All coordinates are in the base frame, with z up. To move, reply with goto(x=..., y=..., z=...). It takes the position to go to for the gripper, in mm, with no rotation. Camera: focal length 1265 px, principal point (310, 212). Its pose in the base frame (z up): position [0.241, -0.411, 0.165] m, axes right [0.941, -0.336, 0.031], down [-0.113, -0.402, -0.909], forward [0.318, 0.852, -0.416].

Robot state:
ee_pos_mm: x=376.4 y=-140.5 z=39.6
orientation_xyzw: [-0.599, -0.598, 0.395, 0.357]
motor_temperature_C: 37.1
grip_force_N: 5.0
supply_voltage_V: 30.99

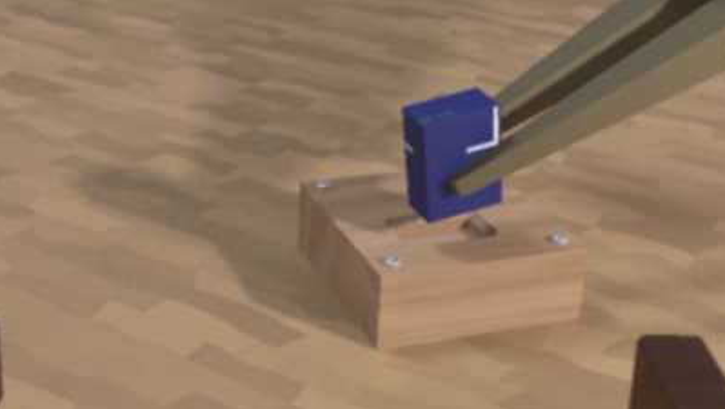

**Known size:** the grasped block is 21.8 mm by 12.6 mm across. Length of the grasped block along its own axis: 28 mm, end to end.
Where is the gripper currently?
x=376.4 y=-140.5 z=39.6
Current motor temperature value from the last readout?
37.1 C
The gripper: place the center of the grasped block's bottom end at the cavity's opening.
goto(x=376.0, y=-134.6, z=30.1)
